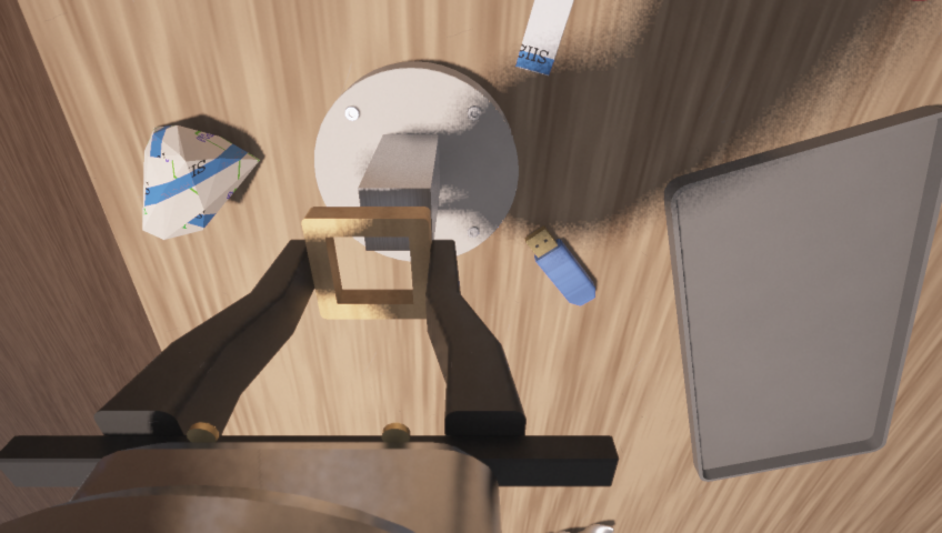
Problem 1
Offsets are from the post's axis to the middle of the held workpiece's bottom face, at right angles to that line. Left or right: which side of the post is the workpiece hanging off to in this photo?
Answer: left
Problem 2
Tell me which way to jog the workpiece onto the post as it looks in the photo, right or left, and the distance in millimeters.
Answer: Right, 3.4 millimeters
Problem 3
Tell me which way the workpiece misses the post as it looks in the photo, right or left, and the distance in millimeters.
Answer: Left, 3.4 millimeters
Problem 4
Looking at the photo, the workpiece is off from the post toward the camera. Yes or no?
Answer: No
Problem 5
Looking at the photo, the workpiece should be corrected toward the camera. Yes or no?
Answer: Yes
